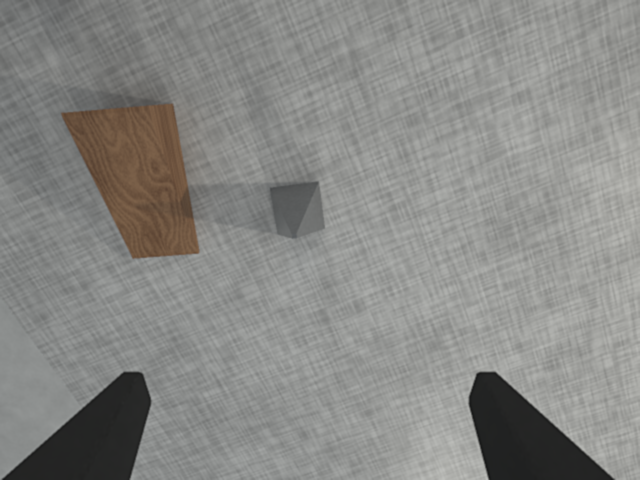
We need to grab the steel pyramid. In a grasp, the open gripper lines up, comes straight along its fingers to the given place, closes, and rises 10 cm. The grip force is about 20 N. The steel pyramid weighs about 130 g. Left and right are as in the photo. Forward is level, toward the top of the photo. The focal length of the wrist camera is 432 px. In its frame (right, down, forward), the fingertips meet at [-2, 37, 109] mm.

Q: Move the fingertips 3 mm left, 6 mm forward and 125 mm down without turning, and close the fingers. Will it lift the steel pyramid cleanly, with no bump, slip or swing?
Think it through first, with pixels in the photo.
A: Open fingertips: [226, 221] and [384, 222]
Their height above the table: 34 mm
Way in: clear.
The fingers overlap it by 18 mm from their tips.
Width at the pads: 12 mm
Once gripped, the pads press on it about 15° from head-on.
Weight: about 130 g
Center of mass: [297, 214]
The pads can hold that.
Answer: Yes.
